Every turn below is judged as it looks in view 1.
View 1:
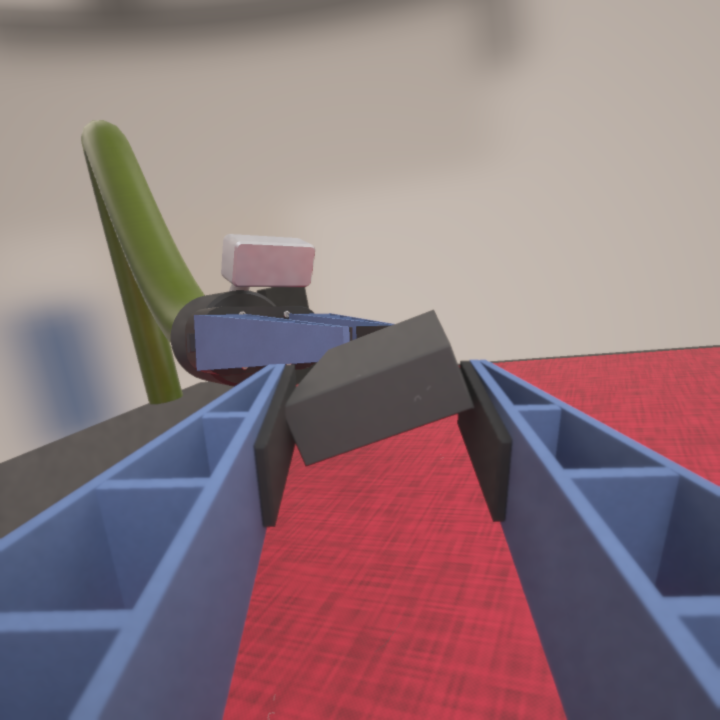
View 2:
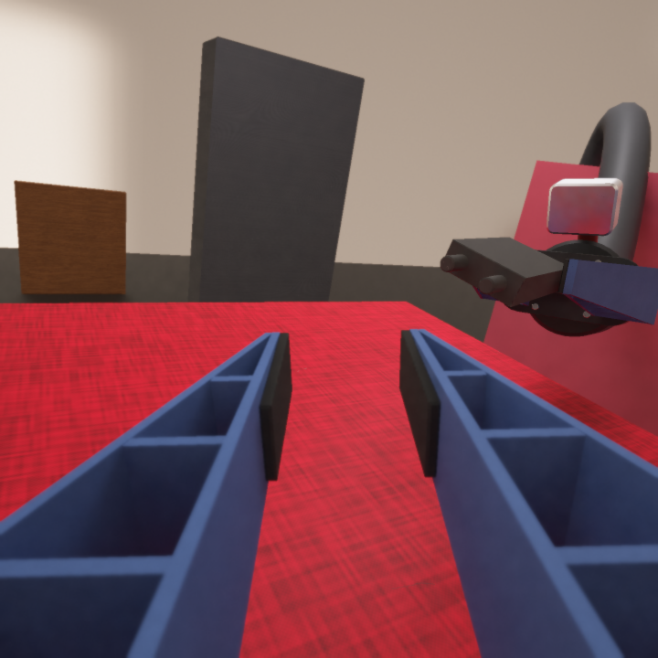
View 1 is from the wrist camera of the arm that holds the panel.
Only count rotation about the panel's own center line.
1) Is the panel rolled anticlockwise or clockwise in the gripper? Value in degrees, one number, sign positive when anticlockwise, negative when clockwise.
20.3
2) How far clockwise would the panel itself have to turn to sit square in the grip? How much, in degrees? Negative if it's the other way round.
20.3
